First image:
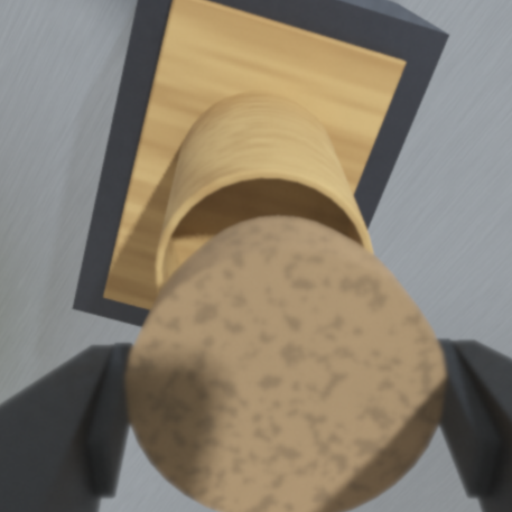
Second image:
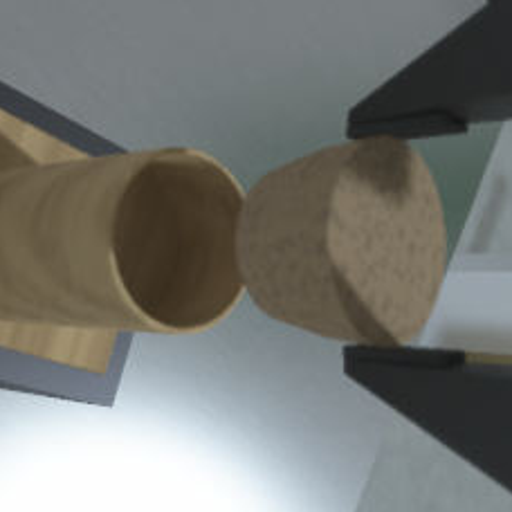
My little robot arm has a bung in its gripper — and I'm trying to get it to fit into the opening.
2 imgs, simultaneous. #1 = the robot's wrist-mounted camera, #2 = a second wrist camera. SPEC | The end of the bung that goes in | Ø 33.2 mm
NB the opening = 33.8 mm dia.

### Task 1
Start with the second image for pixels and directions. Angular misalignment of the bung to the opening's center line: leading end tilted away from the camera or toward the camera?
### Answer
toward
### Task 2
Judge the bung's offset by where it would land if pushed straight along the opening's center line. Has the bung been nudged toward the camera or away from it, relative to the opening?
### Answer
Away from it
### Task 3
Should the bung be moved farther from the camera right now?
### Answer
No
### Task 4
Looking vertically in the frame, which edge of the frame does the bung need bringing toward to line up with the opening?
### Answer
The top edge
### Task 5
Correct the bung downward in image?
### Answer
No
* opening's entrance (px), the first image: (263, 277)
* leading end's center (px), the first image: (275, 315)
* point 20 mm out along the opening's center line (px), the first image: (267, 337)
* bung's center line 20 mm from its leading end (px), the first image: (281, 390)
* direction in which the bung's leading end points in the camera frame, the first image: [0.06, -0.48, 0.88]
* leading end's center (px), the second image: (290, 244)
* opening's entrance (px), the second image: (188, 240)
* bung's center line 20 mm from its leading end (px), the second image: (382, 241)
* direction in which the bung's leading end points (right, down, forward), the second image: [-0.83, 0.02, 0.55]
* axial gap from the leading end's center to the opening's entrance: 22.3 mm
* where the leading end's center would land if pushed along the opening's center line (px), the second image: (207, 246)
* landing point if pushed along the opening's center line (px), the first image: (269, 250)
